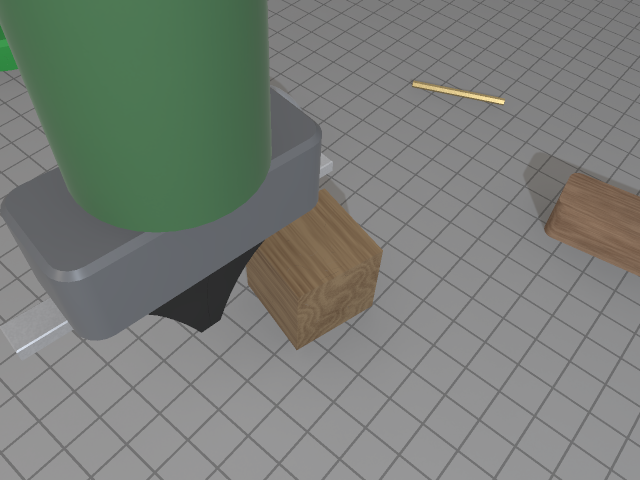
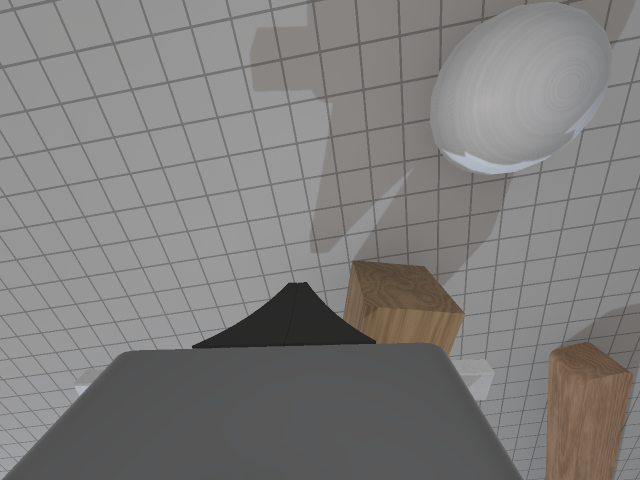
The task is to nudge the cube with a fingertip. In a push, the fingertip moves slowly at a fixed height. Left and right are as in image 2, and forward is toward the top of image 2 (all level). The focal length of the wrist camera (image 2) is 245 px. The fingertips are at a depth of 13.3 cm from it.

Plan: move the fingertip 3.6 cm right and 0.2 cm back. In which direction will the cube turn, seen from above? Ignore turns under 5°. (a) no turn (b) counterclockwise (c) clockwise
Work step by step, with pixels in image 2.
The push goes from (298, 290) to (364, 292).
In image 2, it goes mostly right.
The center of mass is at (391, 317). Projected to the push's height, it's at (387, 308).
The push's line passes above the center of mass.
Pushing right, above the center of mass, turns it clockwise.
Answer: c

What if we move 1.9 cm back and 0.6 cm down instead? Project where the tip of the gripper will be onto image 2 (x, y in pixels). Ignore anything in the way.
(300, 312)

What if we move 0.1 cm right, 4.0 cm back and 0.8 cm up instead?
(301, 357)

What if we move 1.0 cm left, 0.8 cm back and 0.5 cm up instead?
(278, 307)

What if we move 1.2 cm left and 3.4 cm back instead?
(280, 338)
